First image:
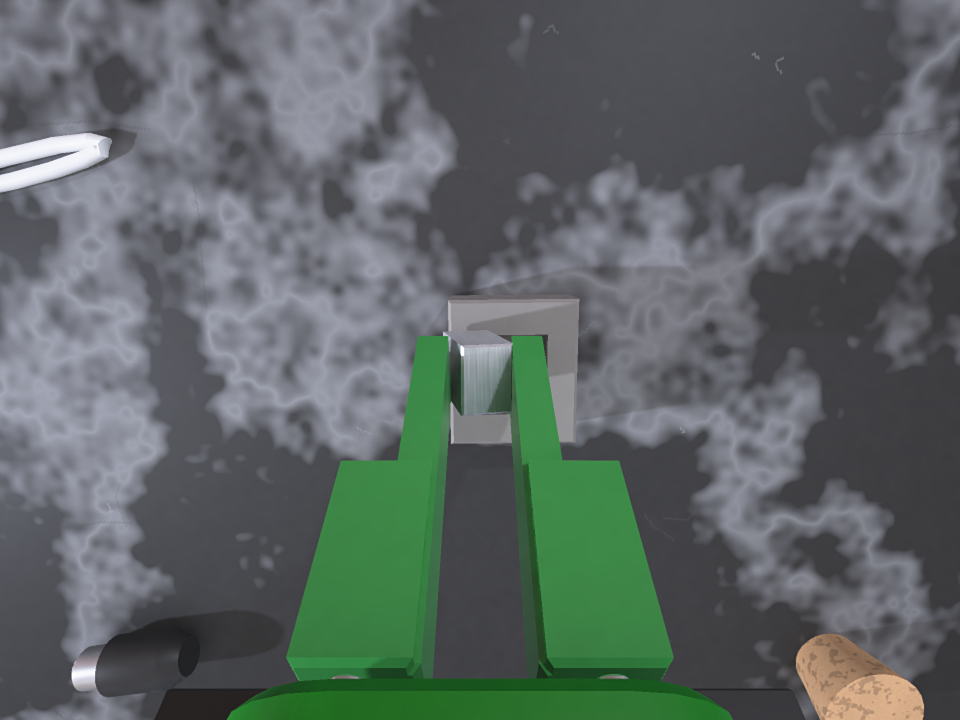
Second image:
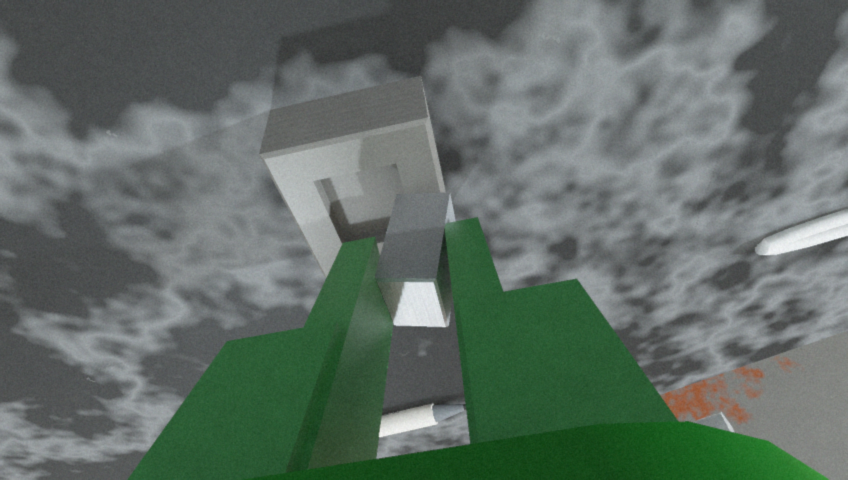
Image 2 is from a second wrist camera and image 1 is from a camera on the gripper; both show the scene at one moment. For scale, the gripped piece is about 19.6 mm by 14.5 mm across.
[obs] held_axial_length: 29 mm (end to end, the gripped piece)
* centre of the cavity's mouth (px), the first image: [513, 375]
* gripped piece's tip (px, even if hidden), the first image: [465, 360]
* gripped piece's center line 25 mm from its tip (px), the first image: [483, 376]
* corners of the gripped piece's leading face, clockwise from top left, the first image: [444, 333], [484, 331], [484, 386], [445, 388]
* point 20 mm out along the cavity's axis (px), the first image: [518, 390]
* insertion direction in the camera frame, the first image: [0.00, -0.20, 0.98]
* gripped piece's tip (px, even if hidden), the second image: [429, 217]
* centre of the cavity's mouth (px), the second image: [368, 209]
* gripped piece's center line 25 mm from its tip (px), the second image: [415, 290]
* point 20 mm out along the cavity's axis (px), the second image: [368, 264]
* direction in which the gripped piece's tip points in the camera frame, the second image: [0.15, -0.73, 0.66]
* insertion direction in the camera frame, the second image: [-0.08, -0.70, 0.71]
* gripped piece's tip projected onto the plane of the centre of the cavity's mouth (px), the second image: [428, 213]
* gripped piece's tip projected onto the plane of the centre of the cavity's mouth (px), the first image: [465, 359]
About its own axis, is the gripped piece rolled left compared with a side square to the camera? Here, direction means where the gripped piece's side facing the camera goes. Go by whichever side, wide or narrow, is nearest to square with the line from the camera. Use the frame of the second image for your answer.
yes
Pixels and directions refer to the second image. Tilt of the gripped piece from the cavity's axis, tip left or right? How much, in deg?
right, 13 degrees
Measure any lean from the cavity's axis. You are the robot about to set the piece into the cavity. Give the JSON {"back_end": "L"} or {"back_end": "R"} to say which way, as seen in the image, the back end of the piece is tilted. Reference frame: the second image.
{"back_end": "L"}
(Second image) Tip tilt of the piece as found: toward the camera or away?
As found, the tip is tilted 3° toward the camera.
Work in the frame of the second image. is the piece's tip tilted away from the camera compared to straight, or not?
no
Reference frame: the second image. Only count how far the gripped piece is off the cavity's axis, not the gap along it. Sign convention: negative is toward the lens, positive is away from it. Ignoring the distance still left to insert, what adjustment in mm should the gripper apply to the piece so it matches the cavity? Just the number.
-2.9
